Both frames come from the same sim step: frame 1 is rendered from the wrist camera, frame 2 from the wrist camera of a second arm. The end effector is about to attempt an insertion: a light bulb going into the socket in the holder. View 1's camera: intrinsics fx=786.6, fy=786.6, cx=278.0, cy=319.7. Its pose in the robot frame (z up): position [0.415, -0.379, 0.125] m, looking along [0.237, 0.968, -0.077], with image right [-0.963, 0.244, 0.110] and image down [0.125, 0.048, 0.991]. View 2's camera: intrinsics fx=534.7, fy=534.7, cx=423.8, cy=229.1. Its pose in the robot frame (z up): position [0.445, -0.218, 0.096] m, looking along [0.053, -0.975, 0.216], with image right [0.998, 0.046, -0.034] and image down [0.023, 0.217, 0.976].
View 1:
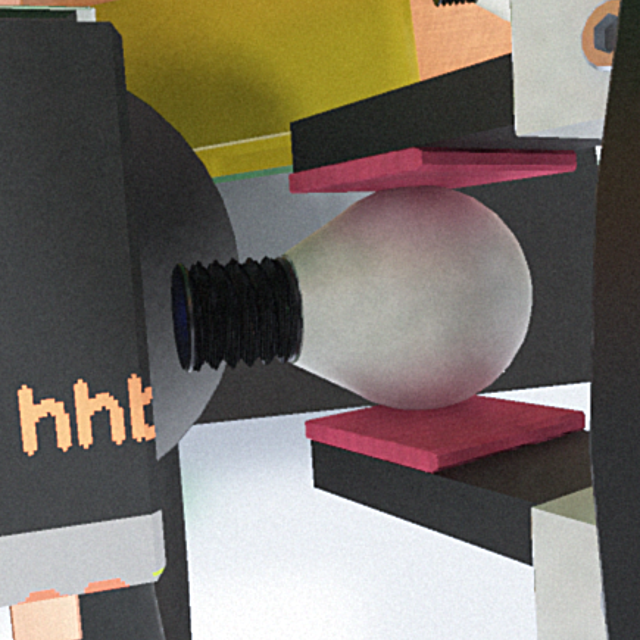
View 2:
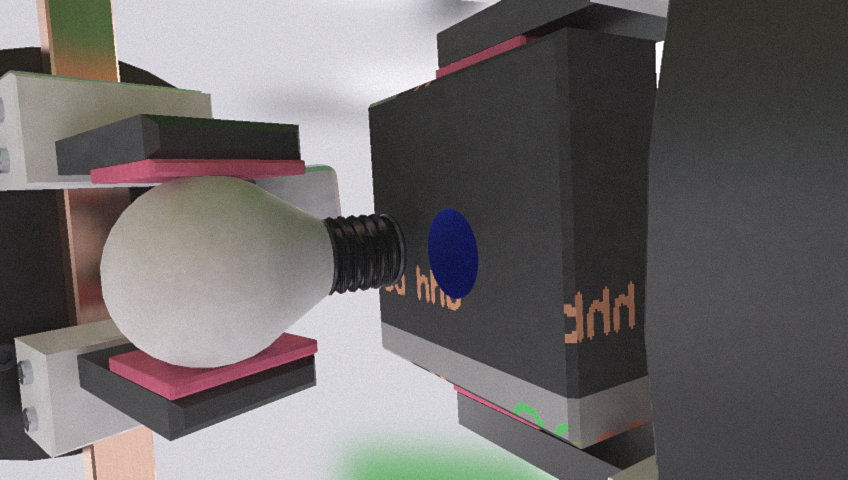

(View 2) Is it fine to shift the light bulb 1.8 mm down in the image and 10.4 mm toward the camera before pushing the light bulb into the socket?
Yes. It's already straight, so go ahead.
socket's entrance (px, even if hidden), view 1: (126, 319)
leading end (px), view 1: (178, 318)
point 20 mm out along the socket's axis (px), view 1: (290, 305)
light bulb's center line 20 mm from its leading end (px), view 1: (356, 302)
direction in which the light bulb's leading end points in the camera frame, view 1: [-0.96, 0.09, -0.26]
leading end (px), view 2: (390, 249)
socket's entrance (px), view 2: (451, 253)
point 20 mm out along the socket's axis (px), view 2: (322, 270)
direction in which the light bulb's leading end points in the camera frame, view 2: [0.85, -0.08, 0.51]
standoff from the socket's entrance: 4.8 mm
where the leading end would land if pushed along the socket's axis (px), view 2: (415, 246)
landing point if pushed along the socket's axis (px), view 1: (133, 322)
